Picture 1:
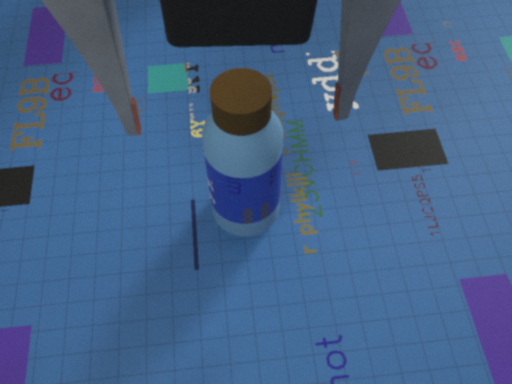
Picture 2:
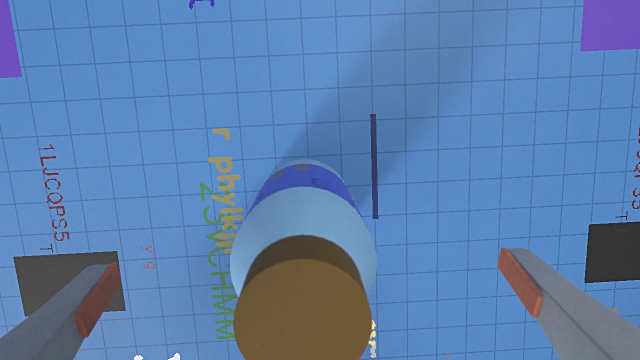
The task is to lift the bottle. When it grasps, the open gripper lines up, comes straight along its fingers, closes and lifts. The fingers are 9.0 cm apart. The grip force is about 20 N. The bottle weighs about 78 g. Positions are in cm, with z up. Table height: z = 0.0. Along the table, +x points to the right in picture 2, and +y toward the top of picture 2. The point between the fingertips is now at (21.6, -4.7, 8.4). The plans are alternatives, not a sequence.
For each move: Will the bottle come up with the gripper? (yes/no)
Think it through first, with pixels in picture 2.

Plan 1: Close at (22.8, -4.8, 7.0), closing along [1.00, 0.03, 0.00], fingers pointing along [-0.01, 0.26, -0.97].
Open fingertips: (190, 251) and (516, 238)
Their height above the table: 7.0 cm
Way in: clear.
The fingers overlap it by 3.3 cm from their tips.
Width at the pads: 3.9 cm
Once gripped, the pads press on it about 15° from head-on.
Weight: about 78 g
Center of mass: (304, 236)
The pads can hold that.
Answer: yes

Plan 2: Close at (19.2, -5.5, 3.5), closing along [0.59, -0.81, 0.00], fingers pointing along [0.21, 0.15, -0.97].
Open fingertips: (163, 131) and (318, 325)
Their height above the table: 3.5 cm
Way in: clear.
The fingers overlap it by 1.7 cm from their tips.
They meet a corner or a slope.
That's too steep for friction to hold.
Answer: no

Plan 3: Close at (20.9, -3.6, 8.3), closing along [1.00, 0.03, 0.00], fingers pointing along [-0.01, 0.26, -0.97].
Open fingertips: (86, 224) and (471, 210)
Their height above the table: 8.3 cm
Way in: clear.
The fingers overlap it by 1.9 cm from their tips.
They meet a corner or a slope.
That's too steep for friction to hold.
Answer: no

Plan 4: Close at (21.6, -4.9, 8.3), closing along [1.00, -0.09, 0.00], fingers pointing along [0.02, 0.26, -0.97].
Open fingertips: (124, 254) and (494, 281)
Their height above the table: 8.3 cm
Way in: clear.
The fingers overlap it by 1.9 cm from their tips.
Width at the pads: 2.8 cm
Once gripped, the pads press on it about 15° from head-on.
Weight: about 78 g
Center of mass: (304, 236)
The pads can hold that.
Answer: yes

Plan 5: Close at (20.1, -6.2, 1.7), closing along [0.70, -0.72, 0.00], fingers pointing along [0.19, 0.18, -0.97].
Open fingertips: (190, 155) and (349, 306)
Their height above the table: 1.7 cm
Way in: clear.
The fingers overlap it by 3.1 cm from their tips.
They meet a corner or a slope.
That's too steep for friction to hold.
Answer: no
